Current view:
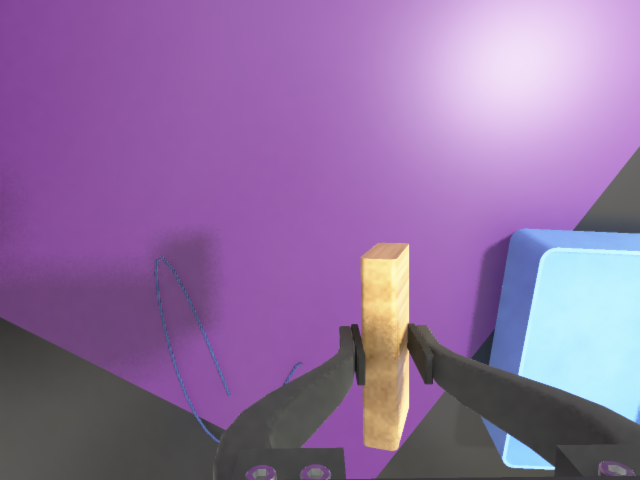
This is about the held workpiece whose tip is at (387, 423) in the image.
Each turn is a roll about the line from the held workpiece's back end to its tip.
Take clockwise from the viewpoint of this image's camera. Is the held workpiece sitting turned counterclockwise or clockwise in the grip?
Clockwise
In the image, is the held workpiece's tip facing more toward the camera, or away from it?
Away
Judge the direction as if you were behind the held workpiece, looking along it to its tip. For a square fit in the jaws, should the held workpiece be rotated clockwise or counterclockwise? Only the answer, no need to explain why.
Counterclockwise
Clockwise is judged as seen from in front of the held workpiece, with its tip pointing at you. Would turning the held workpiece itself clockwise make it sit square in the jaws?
Yes
